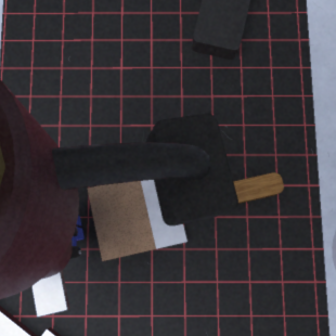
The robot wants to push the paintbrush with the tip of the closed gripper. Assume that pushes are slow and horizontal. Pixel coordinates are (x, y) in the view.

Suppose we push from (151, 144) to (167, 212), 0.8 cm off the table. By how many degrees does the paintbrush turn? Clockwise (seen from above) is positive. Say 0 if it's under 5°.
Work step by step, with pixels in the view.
In the view, it goes mostly down.
The center of mass is at (167, 208).
The push's line passes through the center of mass.
Pushing down, through the center of mass, slides it with almost no turn.
Answer: 0
